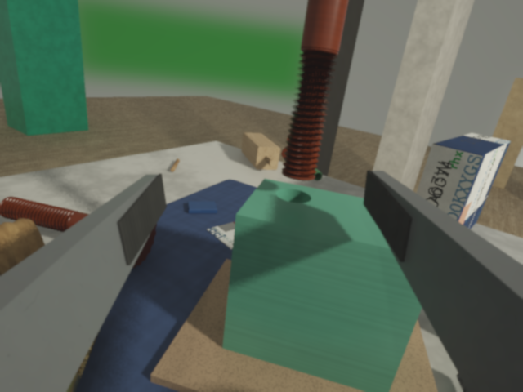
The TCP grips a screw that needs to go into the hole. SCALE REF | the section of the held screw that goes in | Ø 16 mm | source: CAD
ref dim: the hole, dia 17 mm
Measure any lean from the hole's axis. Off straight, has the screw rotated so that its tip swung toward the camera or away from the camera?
Toward the camera

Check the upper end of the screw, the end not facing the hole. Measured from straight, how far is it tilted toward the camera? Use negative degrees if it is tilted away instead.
-4°

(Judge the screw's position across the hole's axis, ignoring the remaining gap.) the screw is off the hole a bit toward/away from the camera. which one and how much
toward, 2.2 mm

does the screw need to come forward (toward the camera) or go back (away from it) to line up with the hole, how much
back, 2.2 mm

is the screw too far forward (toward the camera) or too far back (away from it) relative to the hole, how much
too far forward, 2.2 mm
